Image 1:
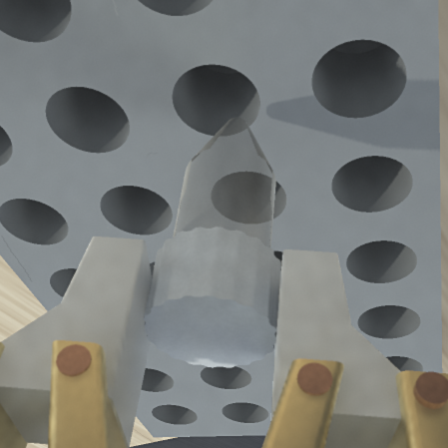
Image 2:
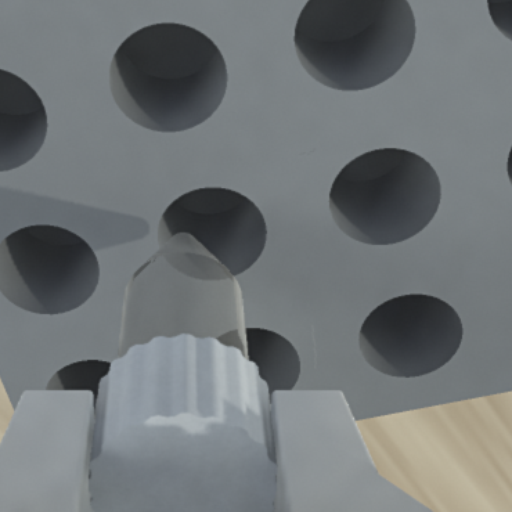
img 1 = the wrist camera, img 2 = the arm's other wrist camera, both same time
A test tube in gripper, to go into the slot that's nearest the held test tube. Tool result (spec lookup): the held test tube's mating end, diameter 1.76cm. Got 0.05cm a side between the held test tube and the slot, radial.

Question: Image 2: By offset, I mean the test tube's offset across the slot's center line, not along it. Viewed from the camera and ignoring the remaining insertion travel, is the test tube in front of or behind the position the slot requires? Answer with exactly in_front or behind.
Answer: in_front
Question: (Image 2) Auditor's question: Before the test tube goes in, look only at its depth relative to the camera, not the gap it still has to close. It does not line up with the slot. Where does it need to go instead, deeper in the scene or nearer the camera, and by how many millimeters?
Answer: Deeper in the scene, 2 mm
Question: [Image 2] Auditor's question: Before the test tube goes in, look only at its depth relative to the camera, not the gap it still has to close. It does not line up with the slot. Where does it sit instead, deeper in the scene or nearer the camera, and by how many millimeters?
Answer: Nearer the camera, 2 mm
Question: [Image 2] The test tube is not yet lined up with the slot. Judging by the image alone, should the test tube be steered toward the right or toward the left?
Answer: Toward the right
